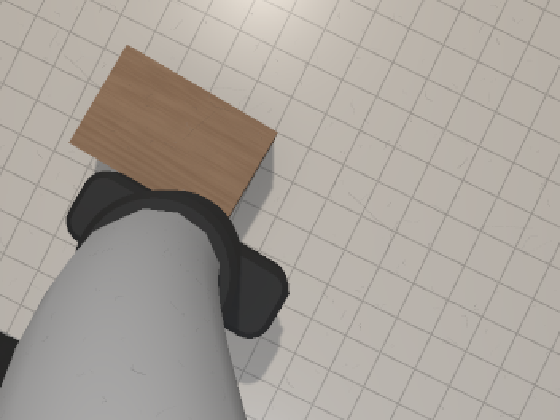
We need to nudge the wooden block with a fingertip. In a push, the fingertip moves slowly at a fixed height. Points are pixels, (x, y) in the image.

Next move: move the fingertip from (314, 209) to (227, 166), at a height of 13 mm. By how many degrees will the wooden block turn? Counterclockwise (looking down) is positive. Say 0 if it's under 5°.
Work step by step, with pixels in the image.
In the image, it goes mostly left.
The center of mass is at (180, 142).
The push's line passes through the center of mass.
Pushing left, through the center of mass, slides it with almost no turn.
Answer: 0
